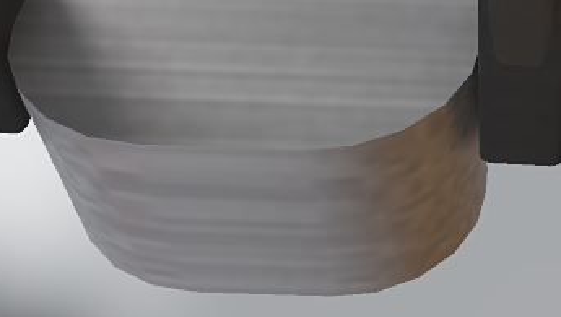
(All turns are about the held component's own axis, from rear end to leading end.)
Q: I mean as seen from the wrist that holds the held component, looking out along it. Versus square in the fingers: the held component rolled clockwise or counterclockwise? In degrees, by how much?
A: Counterclockwise, 1°

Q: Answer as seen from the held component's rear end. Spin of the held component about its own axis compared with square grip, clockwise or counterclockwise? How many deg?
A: Counterclockwise, 1°
